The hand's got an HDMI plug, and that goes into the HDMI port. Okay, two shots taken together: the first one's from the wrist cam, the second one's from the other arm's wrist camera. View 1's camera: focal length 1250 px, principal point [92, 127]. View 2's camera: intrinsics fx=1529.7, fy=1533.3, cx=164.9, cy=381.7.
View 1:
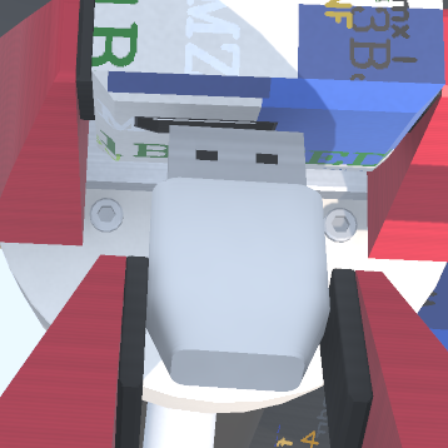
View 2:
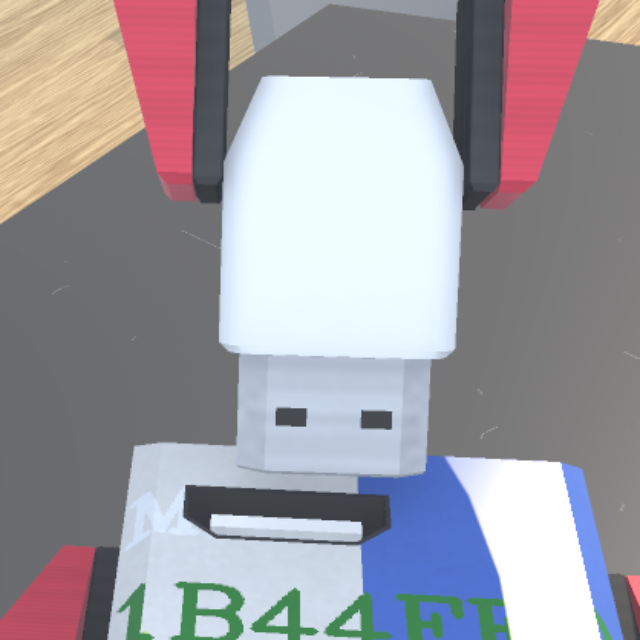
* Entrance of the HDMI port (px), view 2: [286, 515]
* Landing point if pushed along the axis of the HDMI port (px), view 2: [327, 494]
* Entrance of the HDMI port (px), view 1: [204, 126]
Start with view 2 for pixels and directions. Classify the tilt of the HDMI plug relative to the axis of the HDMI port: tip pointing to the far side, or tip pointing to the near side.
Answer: Near side
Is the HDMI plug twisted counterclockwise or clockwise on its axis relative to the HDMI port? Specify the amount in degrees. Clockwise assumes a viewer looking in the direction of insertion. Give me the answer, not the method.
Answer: 0°
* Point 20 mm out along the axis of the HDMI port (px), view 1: [199, 309]
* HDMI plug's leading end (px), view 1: [234, 141]
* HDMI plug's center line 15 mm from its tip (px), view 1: [235, 253]
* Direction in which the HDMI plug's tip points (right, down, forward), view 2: [-0.02, 0.99, 0.15]
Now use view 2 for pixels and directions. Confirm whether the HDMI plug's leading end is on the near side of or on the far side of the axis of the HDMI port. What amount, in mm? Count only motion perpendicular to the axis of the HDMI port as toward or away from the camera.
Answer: 2.9 mm to the far side
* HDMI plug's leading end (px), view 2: [330, 470]
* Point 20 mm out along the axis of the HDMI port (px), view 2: [303, 285]
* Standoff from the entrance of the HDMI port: 2.3 mm
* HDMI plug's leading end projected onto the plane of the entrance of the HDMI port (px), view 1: [234, 120]
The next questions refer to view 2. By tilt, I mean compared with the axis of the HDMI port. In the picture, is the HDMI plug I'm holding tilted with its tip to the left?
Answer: No
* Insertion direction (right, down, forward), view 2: [-0.01, 0.81, 0.58]
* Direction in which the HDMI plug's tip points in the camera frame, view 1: [0.07, -0.72, 0.69]
